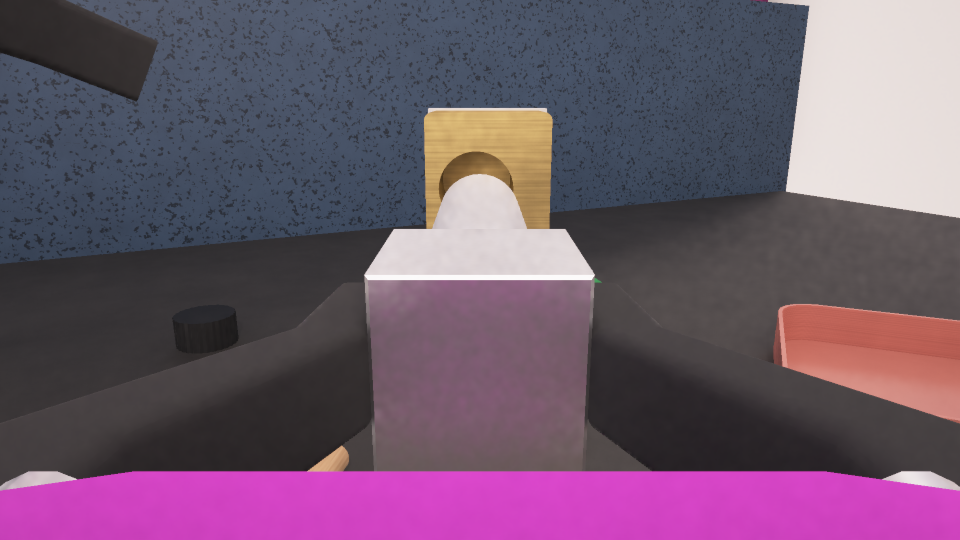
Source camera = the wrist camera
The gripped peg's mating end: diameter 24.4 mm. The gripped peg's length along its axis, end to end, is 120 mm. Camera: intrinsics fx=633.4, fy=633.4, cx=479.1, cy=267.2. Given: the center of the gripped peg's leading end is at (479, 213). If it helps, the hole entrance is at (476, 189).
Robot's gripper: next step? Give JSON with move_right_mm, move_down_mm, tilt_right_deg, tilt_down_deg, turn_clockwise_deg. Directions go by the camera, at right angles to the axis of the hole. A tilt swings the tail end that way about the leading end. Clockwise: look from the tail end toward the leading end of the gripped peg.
{"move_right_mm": -1.5, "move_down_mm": 0.9, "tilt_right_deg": 0, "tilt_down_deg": 0, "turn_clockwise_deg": 0}
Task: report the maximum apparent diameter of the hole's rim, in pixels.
75
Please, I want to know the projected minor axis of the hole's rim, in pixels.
74
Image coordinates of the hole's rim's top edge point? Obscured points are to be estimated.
(476, 151)
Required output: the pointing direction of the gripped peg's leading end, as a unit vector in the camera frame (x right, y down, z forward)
[0.00, -0.26, 0.97]
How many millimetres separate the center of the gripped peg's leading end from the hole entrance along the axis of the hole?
Unclear when looking along the axis: about 42 to 68 mm. A side view would help.
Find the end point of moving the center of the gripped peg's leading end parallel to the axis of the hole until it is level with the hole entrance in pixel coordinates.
(479, 186)
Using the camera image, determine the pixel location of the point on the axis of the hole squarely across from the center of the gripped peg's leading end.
(474, 216)
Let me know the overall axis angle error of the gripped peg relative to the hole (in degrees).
0
